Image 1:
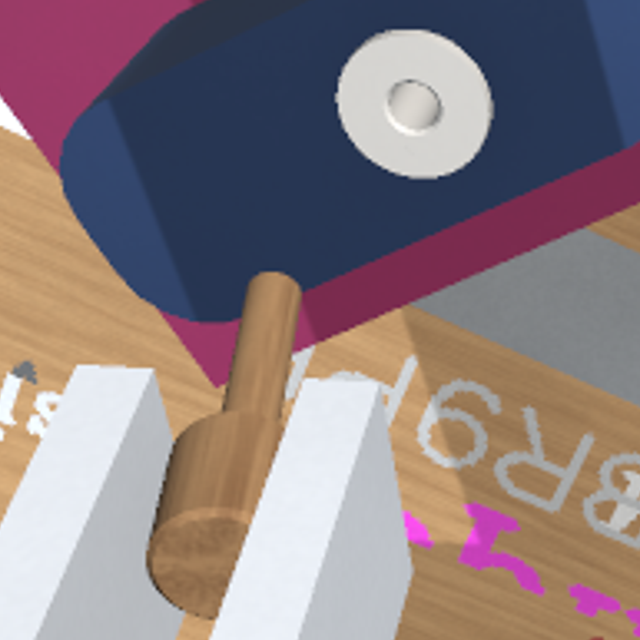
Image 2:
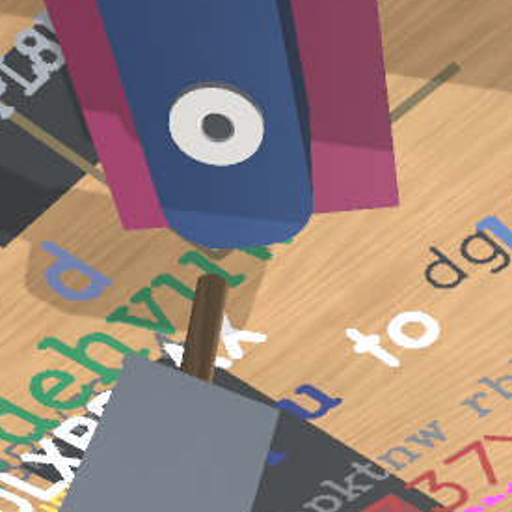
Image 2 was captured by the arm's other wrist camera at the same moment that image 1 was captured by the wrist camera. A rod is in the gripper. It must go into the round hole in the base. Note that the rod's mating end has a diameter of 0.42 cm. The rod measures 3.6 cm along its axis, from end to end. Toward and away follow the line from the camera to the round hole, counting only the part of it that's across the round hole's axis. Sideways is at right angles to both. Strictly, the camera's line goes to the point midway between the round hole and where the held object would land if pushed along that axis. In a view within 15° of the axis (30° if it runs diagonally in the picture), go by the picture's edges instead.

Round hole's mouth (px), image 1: [412, 108]
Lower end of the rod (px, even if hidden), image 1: [274, 291]
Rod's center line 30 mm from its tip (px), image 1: [231, 519]
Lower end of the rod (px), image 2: [213, 281]
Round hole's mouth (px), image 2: [216, 127]
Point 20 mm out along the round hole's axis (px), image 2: [212, 208]
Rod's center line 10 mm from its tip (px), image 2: [202, 339]
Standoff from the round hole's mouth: 38.3 mm
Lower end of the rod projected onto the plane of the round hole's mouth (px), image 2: [221, 115]
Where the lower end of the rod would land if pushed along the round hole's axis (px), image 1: [387, 106]
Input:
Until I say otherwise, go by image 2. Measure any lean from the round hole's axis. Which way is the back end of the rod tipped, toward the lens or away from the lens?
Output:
Away from the lens
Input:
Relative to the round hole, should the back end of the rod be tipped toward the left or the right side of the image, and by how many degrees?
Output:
Toward the right side, 6 degrees
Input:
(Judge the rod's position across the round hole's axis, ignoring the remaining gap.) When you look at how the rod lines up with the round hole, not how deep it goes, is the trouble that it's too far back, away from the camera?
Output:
No
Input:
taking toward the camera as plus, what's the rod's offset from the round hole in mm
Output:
+2.4 mm
